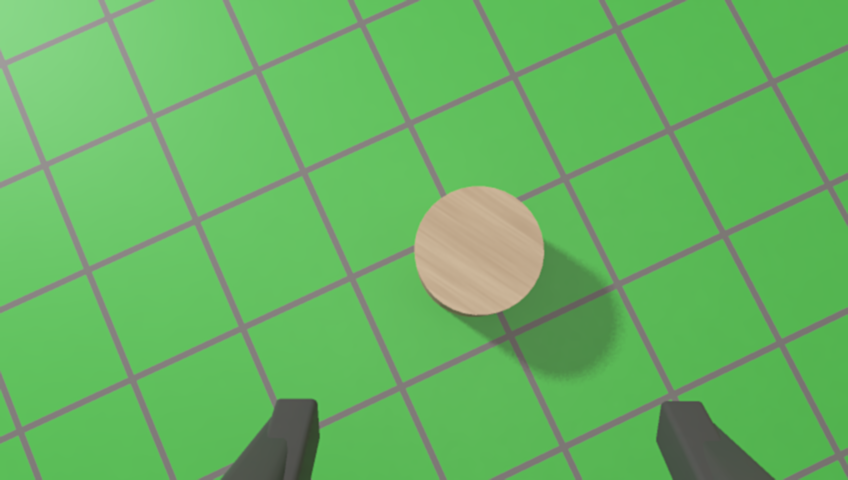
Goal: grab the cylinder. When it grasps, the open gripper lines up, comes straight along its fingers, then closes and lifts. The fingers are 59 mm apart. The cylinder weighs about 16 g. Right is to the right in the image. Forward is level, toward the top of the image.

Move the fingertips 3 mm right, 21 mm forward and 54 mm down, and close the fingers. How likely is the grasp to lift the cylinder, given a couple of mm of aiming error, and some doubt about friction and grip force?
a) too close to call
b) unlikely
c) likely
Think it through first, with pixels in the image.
Open fingertips: (364, 308) and (600, 309)
Their height above the table: 40 mm
Way in: clear.
Between the pads: nothing. They close 11 mm short of it.
Answer: b

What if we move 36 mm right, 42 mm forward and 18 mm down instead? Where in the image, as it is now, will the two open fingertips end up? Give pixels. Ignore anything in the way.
(512, 199) and (800, 200)

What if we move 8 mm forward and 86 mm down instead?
(363, 356) and (567, 357)

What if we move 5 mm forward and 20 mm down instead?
(334, 382) and (627, 384)

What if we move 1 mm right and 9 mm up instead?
(316, 425) and (680, 428)

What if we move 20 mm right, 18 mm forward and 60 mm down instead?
(433, 319) and (663, 320)
